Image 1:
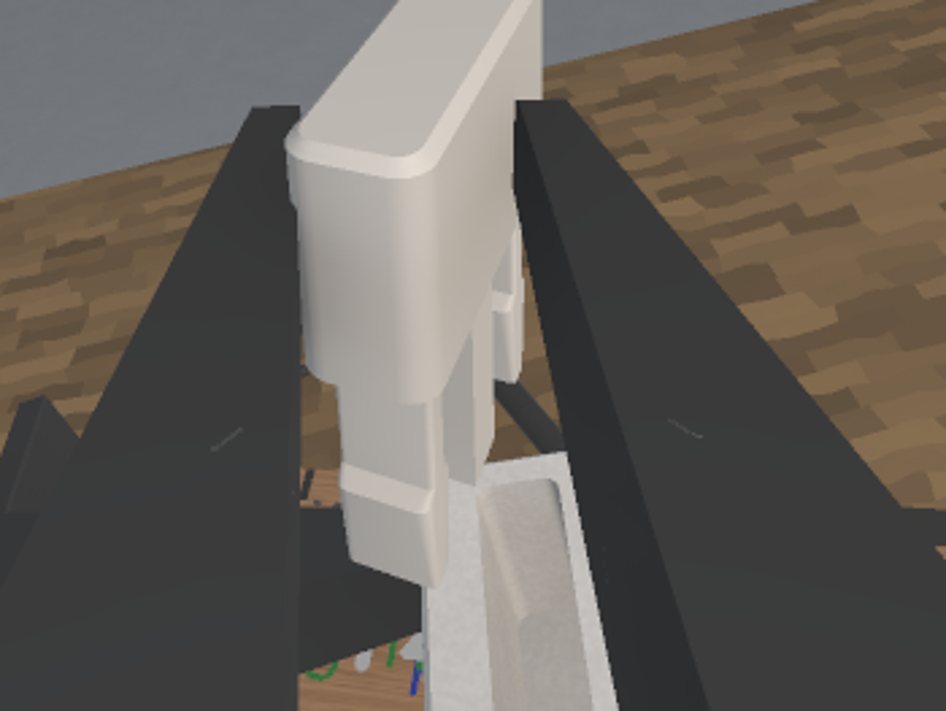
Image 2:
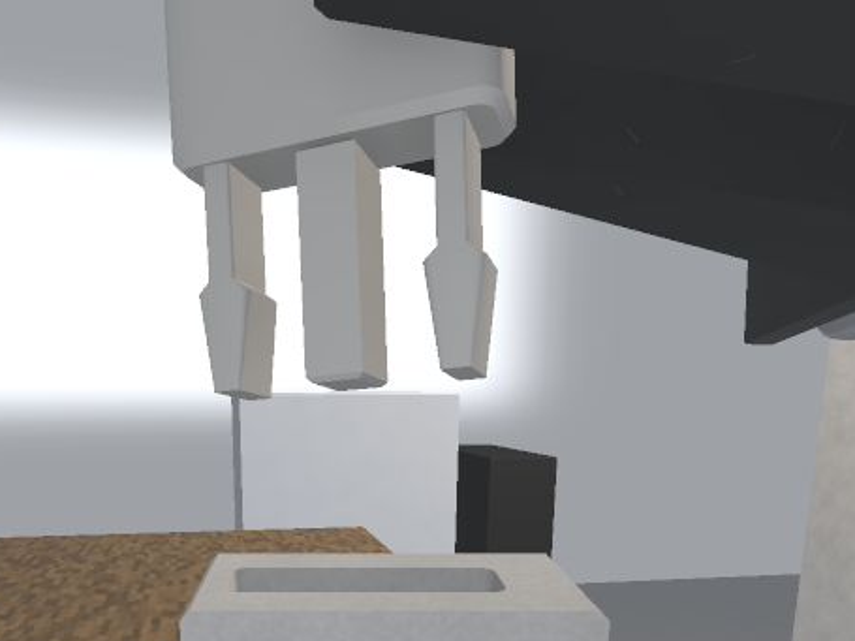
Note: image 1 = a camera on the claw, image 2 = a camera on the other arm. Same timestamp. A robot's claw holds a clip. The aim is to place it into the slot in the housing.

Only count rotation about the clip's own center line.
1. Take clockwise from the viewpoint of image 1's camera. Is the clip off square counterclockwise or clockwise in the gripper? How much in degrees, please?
clockwise, 24°
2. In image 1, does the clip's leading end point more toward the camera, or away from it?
away
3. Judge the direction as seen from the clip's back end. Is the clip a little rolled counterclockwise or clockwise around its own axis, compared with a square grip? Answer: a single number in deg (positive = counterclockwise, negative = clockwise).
-24
